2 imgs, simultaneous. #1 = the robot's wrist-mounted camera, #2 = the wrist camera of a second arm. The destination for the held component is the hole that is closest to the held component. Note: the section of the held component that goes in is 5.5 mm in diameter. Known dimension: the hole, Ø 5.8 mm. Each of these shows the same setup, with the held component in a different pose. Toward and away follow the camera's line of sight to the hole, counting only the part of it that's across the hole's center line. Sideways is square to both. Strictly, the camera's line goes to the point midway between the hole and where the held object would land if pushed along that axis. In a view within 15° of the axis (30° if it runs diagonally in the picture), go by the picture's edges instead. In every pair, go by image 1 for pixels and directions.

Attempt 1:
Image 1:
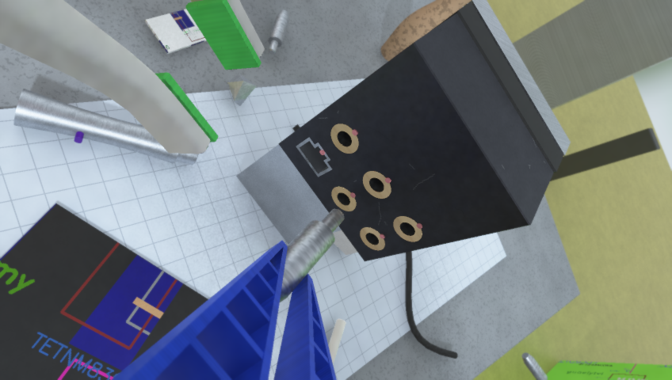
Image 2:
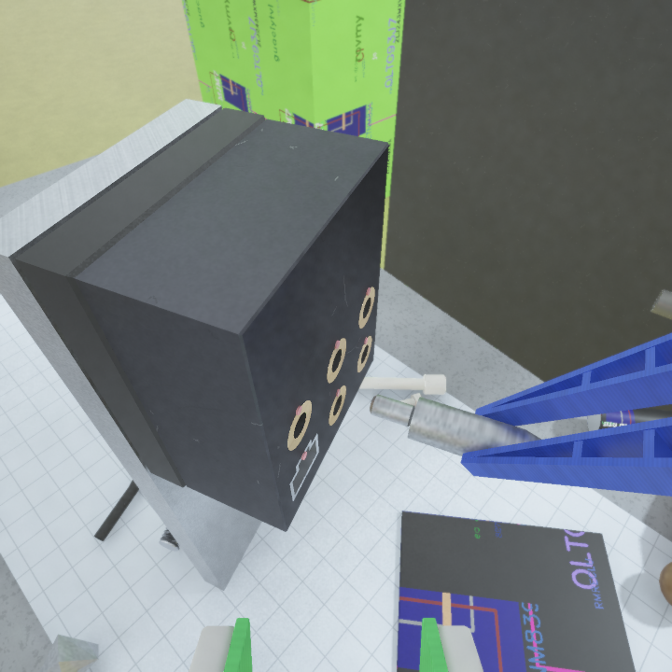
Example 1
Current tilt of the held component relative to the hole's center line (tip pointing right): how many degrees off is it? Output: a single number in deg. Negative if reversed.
-1.8
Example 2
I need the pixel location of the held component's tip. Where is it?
[339, 213]
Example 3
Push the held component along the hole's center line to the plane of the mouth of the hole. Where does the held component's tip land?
[352, 200]
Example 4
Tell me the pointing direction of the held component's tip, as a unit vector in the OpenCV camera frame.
[0.54, -0.56, 0.63]
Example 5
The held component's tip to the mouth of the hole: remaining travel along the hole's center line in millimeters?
8.8 mm

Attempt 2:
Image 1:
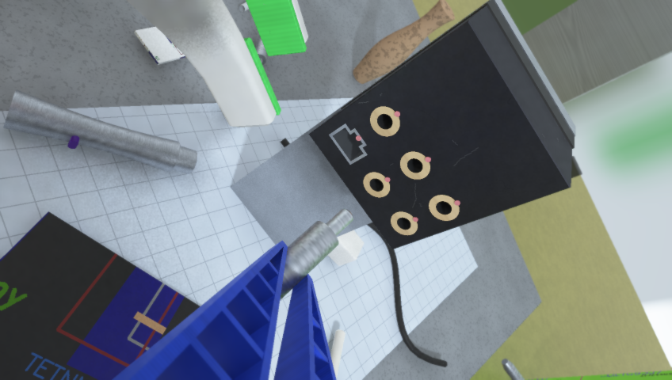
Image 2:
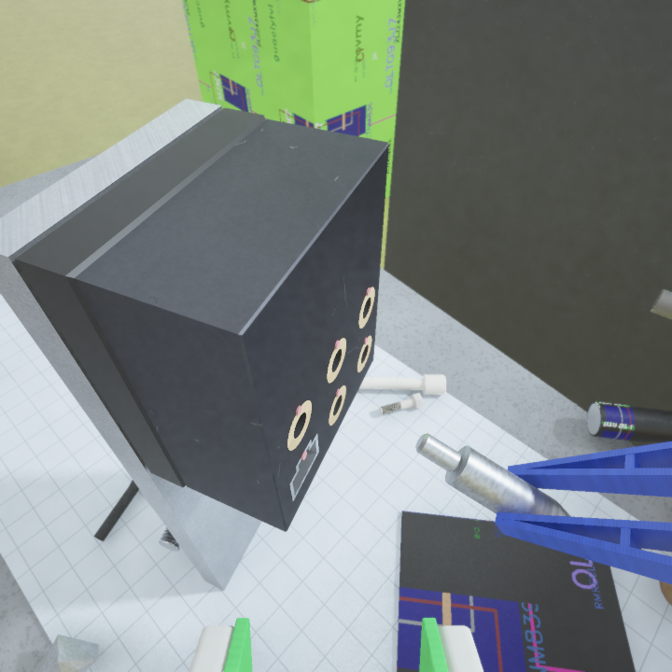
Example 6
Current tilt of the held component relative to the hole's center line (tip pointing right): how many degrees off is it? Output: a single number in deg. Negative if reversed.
7.8
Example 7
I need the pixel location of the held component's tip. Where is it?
[348, 213]
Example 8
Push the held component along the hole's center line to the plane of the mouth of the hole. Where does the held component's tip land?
[373, 182]
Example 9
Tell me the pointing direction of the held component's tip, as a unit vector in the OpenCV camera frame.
[0.67, -0.58, 0.46]
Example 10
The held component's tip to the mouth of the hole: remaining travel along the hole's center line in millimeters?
22.9 mm
